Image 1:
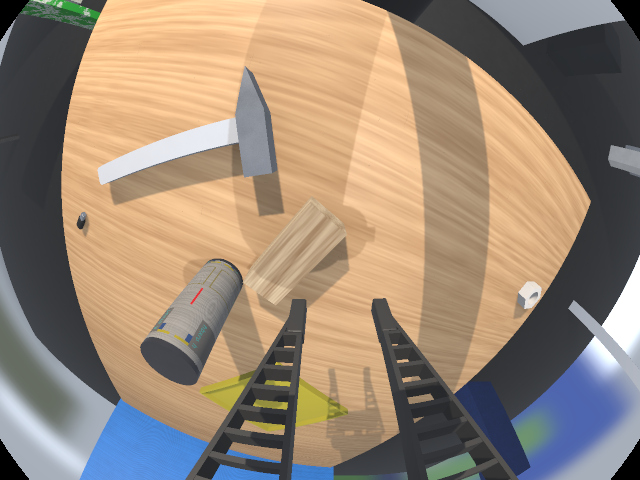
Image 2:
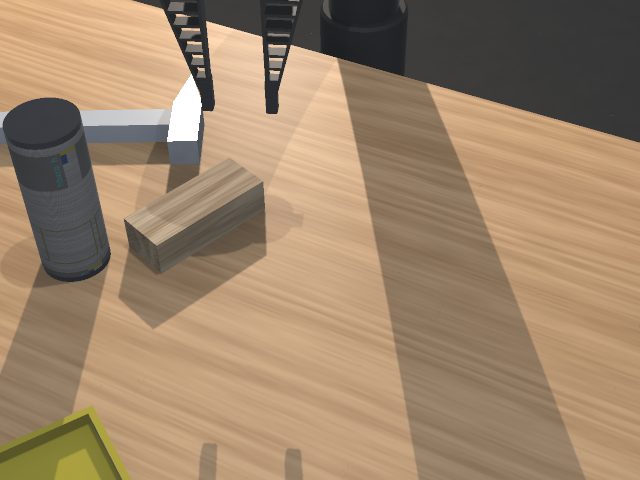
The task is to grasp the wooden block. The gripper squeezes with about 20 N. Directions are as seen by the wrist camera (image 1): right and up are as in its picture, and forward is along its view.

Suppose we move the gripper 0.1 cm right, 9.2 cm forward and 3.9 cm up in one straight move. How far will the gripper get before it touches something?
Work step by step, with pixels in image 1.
Path of the gripper's tip: [339, 305] to [333, 240]
Height above the table: 11.1 cm to 1.1 cm
After 8.2 cm, a finger hits the wooden block at [311, 243].
Answer: About 8.2 cm

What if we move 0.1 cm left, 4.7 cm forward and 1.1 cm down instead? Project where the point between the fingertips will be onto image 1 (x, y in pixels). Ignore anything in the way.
[333, 302]

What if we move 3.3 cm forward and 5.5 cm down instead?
[334, 359]
